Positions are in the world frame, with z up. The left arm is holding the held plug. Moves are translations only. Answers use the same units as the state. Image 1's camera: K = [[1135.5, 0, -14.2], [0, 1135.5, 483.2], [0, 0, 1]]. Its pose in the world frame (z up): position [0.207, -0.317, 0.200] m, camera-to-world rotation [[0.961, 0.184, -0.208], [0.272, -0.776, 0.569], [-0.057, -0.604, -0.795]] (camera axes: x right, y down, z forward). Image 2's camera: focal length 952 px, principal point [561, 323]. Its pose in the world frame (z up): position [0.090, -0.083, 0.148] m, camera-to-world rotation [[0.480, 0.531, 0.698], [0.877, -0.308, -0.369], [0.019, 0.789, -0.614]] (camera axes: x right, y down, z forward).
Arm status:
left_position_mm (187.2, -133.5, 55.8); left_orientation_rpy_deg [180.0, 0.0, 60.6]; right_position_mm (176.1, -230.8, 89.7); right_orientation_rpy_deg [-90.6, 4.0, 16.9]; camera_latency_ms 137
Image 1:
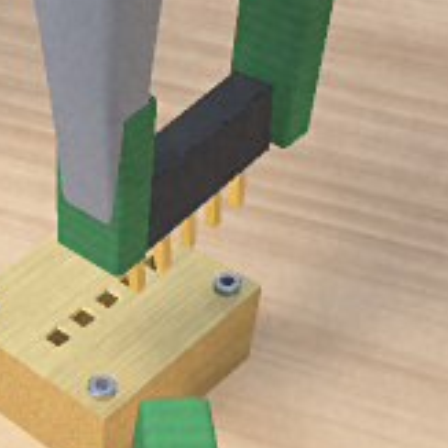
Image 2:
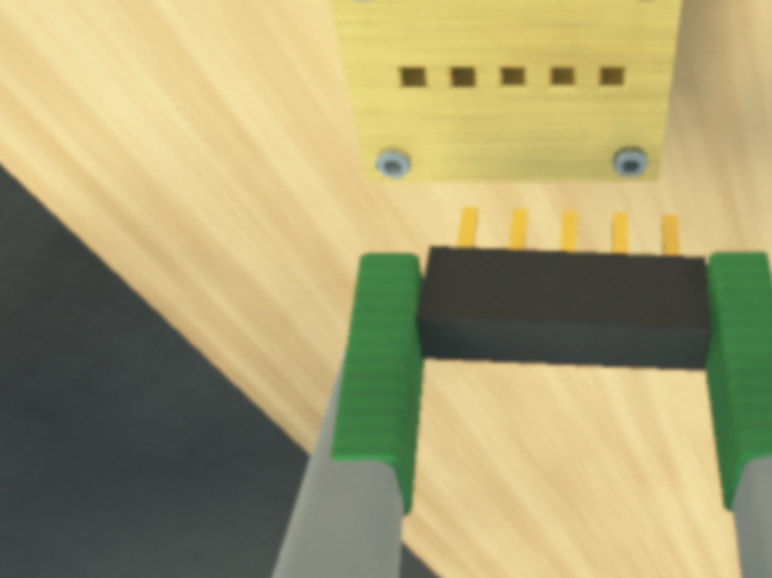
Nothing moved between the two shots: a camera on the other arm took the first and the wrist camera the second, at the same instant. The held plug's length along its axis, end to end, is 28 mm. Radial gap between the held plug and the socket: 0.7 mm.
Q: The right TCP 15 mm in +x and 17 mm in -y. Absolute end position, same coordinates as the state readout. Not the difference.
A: (191.1, -247.8, 89.7)
